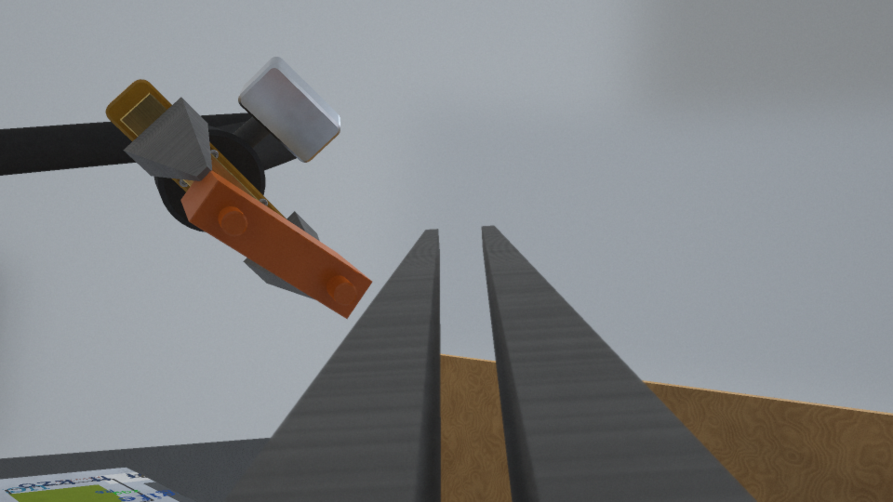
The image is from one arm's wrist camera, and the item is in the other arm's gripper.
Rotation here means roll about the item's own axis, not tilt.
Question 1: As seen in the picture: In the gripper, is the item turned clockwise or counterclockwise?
Counterclockwise
